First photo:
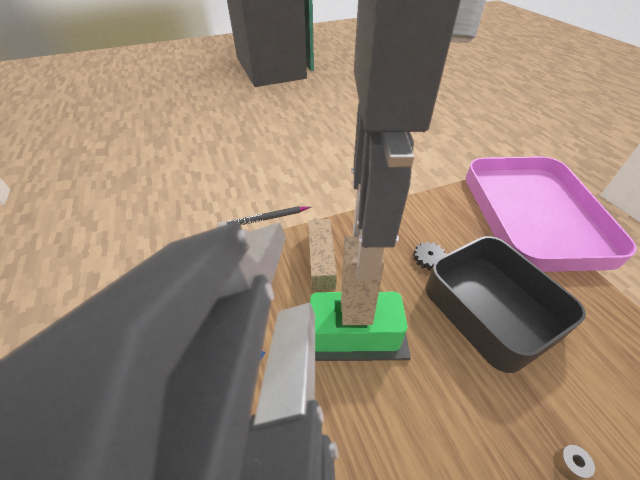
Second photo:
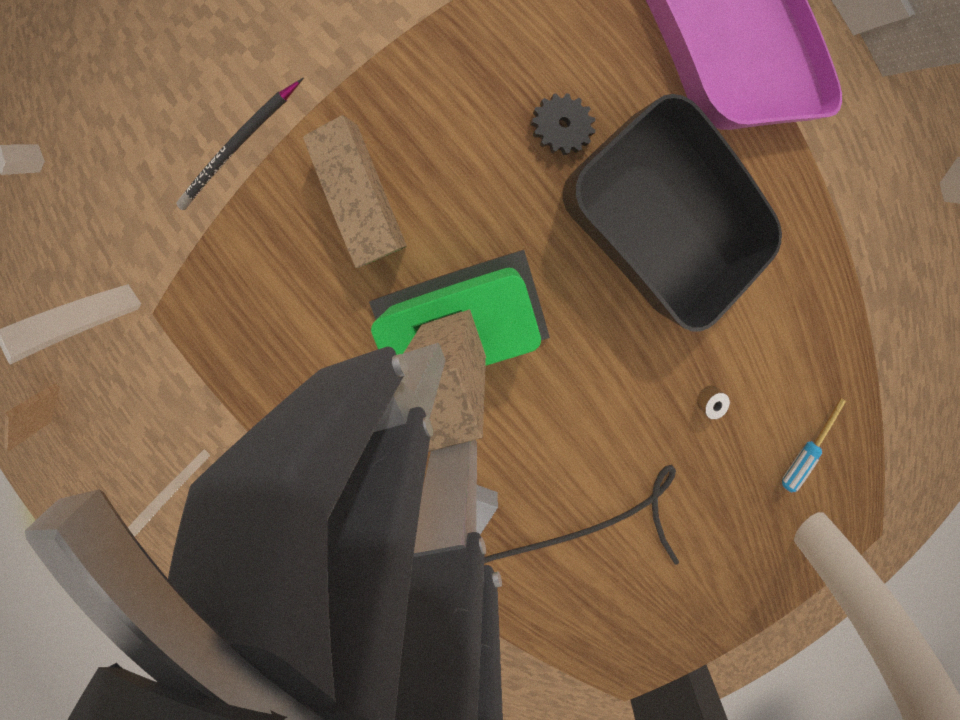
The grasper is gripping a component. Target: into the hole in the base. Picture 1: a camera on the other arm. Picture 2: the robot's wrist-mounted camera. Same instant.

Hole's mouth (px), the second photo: [444, 343]
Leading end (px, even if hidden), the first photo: [356, 312]
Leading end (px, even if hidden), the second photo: [454, 340]
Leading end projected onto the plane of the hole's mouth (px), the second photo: [454, 339]
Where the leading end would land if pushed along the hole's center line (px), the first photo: [356, 312]
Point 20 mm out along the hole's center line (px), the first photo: [351, 302]
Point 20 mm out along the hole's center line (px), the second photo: [440, 354]
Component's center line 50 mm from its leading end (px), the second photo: [444, 372]
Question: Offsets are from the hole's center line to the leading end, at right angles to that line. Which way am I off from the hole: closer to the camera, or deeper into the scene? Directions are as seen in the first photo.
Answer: Deeper into the scene.
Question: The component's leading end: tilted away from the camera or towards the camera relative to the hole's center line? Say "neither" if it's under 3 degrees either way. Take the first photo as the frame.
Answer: neither
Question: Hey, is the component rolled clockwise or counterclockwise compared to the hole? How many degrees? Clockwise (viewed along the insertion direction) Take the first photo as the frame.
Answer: 0.0 degrees
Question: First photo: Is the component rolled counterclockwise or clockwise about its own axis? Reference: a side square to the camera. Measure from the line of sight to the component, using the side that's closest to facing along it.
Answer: Counterclockwise
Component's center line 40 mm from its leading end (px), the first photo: [359, 287]
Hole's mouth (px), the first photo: [350, 313]
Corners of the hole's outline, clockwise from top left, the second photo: [412, 327], [460, 311], [476, 358], [429, 372]
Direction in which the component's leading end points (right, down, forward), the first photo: [0.02, 0.68, 0.73]
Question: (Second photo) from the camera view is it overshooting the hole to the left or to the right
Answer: to the right
